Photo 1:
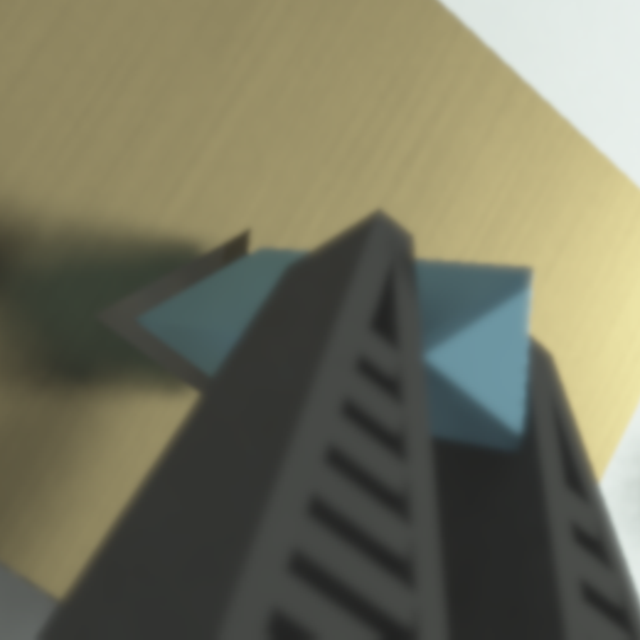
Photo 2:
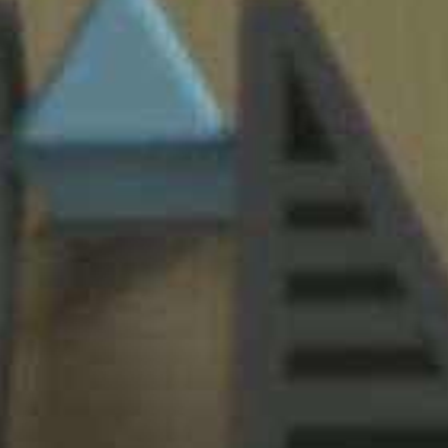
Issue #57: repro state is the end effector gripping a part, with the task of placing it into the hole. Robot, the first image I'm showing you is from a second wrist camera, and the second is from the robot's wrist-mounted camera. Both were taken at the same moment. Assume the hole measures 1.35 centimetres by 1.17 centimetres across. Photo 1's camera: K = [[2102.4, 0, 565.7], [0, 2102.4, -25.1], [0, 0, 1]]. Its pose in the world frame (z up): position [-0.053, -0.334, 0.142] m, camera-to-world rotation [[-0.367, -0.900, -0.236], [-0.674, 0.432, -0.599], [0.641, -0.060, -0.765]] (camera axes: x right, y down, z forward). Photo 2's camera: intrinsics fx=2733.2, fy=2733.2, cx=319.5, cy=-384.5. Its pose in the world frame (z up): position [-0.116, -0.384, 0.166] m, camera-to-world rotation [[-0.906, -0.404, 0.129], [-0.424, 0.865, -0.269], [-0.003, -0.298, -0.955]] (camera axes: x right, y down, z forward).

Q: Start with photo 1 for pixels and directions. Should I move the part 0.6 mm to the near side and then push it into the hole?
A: Yes. It's already straight, so go ahead.
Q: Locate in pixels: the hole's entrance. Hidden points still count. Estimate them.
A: (194, 320)
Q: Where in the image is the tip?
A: (210, 322)
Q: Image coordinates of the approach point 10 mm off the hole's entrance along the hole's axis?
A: (270, 330)
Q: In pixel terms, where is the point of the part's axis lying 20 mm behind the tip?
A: (373, 343)
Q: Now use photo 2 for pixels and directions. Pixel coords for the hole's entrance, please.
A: (153, 166)
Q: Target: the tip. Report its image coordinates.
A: (161, 160)
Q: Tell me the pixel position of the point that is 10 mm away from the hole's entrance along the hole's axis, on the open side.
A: (141, 146)
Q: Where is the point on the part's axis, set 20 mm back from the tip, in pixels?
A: (137, 115)
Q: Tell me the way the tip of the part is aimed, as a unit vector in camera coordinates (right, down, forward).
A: [0.00, 0.30, 0.95]
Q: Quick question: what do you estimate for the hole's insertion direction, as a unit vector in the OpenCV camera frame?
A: [0.00, 0.30, 0.95]
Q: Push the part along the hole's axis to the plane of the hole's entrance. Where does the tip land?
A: (162, 162)
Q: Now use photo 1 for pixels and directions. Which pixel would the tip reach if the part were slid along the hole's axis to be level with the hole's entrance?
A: (201, 321)
